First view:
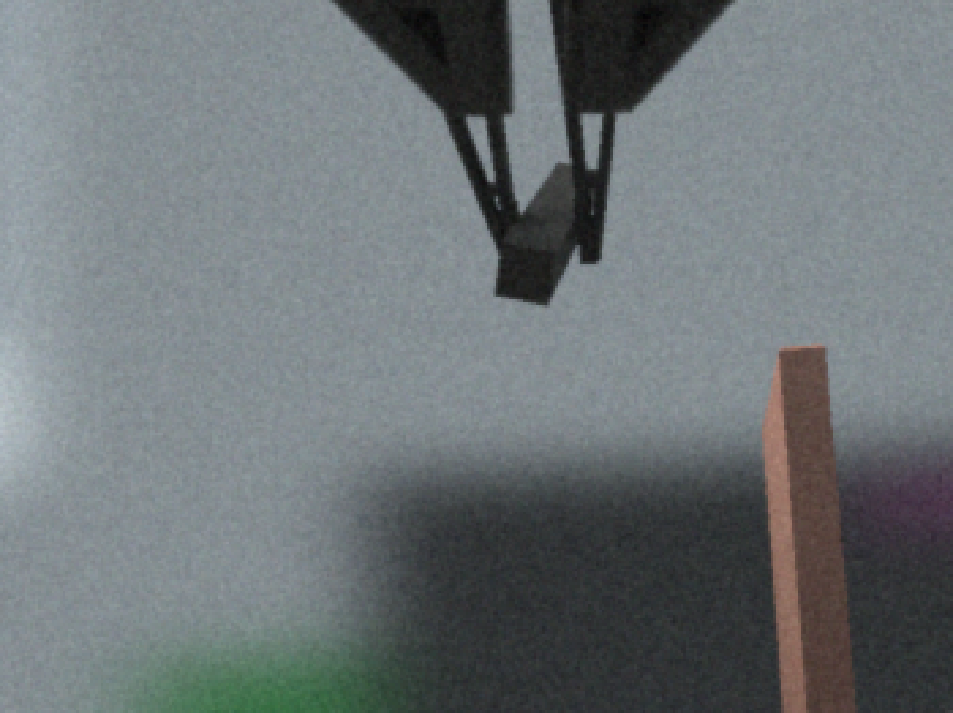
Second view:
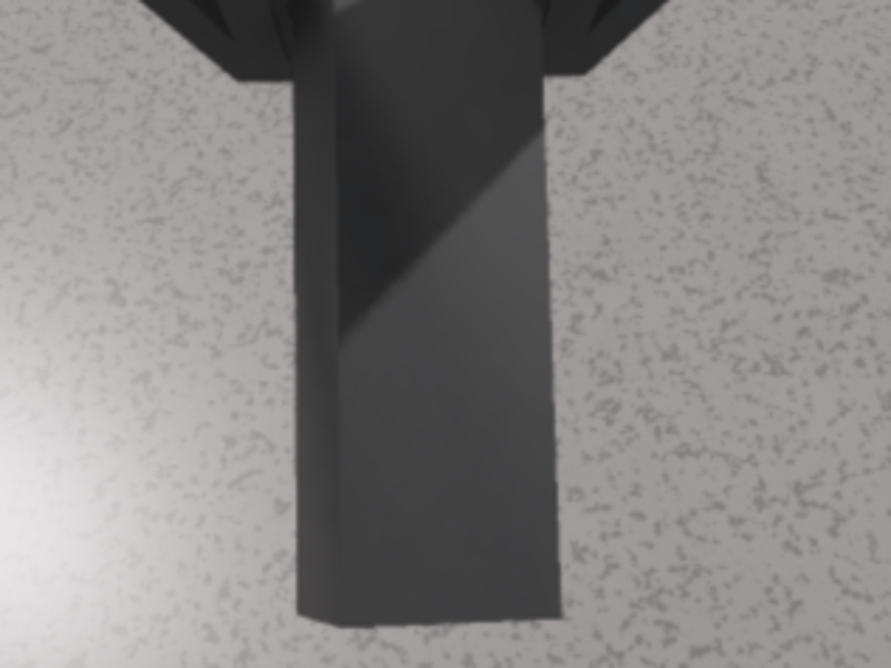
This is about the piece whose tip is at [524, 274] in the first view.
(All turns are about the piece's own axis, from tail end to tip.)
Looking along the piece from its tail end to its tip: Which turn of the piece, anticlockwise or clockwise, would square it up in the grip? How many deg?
clockwise, 17°
